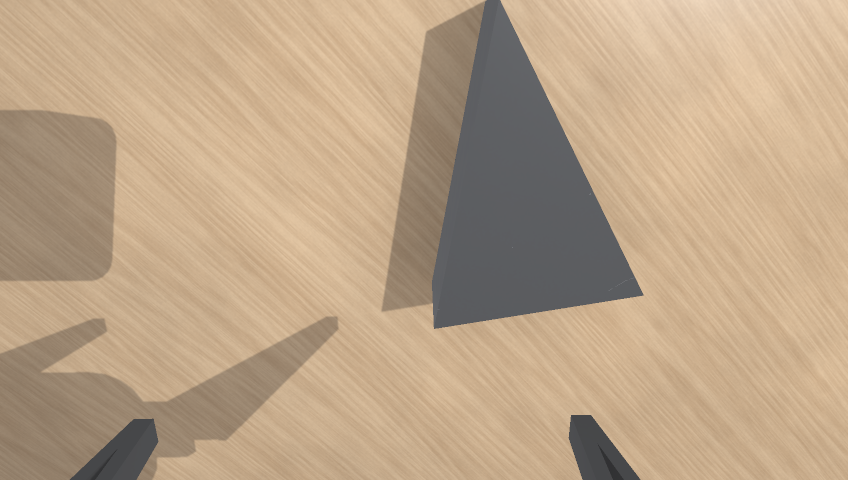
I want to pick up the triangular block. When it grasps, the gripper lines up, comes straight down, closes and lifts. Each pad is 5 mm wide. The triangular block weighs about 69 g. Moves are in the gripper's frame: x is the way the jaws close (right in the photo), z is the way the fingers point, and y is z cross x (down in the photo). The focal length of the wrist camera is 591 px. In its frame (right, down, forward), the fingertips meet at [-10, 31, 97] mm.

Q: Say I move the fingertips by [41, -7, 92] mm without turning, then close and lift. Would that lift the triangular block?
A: Yes

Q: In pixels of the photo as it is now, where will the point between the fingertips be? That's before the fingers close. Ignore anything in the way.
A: [524, 210]
